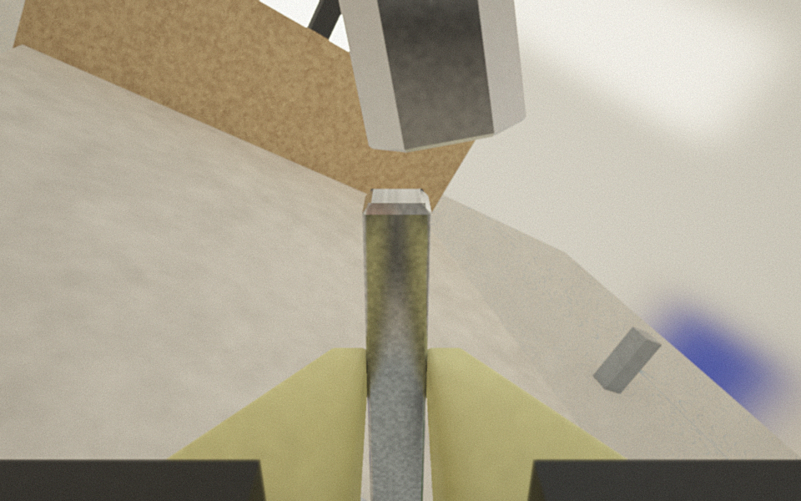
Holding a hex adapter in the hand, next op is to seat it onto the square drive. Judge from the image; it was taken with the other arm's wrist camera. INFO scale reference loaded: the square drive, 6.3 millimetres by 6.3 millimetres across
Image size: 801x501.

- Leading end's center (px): (446, 135)
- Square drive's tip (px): (396, 195)
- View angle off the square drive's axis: 74°
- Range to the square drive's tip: 4.9 cm
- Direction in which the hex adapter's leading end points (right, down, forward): [0.19, 0.92, 0.33]
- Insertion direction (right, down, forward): [0.00, 0.92, 0.39]
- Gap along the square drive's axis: 6 mm
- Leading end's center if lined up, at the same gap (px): (396, 135)
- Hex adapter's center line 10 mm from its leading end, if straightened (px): (451, 14)
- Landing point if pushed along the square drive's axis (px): (444, 195)
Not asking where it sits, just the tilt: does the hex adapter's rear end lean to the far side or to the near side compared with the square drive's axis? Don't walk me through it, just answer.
Far side
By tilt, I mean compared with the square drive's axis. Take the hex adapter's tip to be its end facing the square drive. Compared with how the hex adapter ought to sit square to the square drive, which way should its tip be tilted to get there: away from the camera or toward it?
Away from the camera
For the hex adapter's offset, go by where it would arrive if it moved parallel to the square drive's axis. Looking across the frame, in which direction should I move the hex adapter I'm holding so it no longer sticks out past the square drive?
To the left.
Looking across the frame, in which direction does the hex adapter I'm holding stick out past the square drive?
To the right.
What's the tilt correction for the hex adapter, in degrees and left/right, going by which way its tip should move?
11° left
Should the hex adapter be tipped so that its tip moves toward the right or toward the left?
Its tip should move toward the left.
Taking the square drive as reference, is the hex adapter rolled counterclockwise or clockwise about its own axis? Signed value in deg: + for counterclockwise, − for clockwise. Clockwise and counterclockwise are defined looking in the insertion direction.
-33
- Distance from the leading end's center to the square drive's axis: 5 mm
